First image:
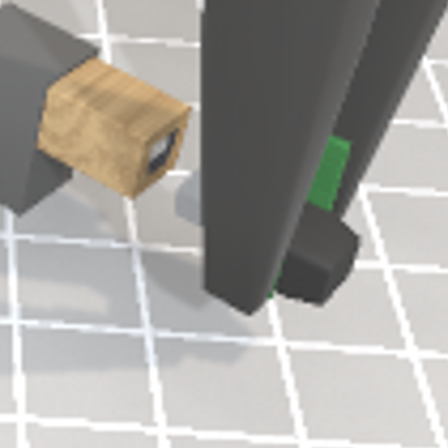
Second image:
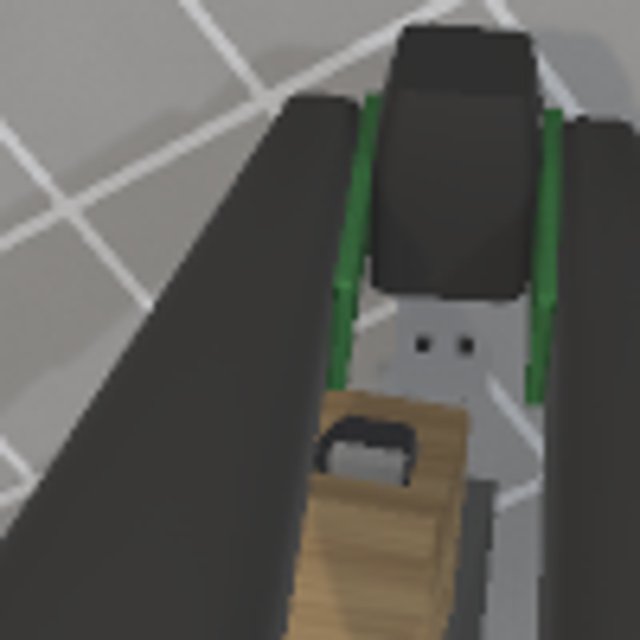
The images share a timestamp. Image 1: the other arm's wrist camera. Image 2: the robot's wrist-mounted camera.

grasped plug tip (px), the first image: [186, 191]
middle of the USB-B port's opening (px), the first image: [161, 153]
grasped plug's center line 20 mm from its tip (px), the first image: [283, 242]
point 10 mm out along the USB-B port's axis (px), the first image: [207, 177]
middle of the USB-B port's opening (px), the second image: [368, 448]
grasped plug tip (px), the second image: [443, 371]
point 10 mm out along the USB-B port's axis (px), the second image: [375, 356]
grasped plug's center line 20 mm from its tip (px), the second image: [456, 175]
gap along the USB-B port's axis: 0.0093 m
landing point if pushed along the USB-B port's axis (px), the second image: [435, 457]
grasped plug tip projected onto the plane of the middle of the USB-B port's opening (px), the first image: [143, 168]

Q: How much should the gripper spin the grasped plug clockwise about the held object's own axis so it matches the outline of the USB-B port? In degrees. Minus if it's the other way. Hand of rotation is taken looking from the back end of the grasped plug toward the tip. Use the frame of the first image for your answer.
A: +8

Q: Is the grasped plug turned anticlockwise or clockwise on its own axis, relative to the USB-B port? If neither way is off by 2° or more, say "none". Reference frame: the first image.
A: anticlockwise

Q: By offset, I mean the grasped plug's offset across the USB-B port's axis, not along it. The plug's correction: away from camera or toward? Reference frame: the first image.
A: Away from the camera.

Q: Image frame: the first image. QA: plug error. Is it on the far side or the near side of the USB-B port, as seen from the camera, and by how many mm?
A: Near side, 4.4 mm

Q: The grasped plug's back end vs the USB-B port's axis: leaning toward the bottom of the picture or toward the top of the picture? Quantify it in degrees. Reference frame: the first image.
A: 1° up
